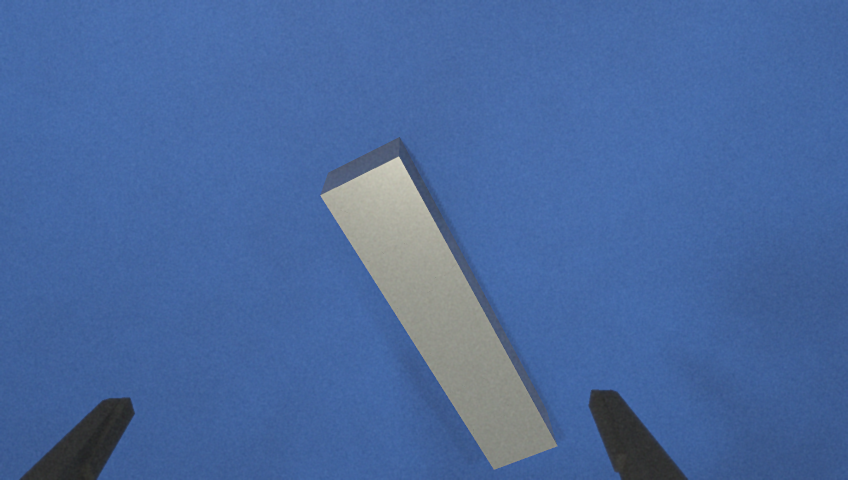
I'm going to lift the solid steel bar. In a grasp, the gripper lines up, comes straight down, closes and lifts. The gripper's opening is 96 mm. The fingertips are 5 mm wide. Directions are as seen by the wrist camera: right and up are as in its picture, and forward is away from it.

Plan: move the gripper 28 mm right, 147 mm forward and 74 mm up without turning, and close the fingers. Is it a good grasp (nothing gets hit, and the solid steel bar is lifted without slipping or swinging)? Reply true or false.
false

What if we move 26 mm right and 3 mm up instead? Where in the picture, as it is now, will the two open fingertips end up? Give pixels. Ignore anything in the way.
[258, 388] and [712, 381]

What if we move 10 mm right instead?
[180, 405] and [637, 397]

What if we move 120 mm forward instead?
[277, 323] and [508, 319]

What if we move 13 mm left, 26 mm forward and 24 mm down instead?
[134, 470] and [511, 463]

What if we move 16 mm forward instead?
[169, 385] and [572, 378]

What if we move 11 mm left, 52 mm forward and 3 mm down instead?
[181, 365] and [502, 360]

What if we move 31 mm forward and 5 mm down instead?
[191, 391] and [556, 385]
